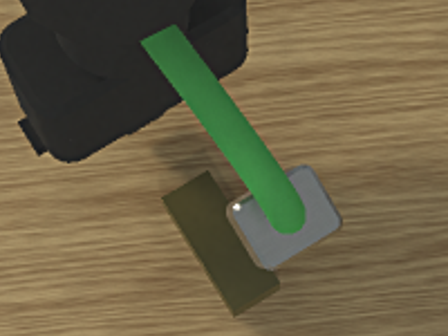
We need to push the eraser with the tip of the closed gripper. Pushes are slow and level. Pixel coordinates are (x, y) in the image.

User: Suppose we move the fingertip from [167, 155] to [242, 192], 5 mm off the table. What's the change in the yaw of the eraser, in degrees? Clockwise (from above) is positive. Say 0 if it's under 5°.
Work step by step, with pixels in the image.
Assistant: In the image, it goes mostly right.
The center of mass is at [220, 243].
The push's line passes above the center of mass.
Pushing right, above the center of mass, turns it clockwise.
Answer: 18
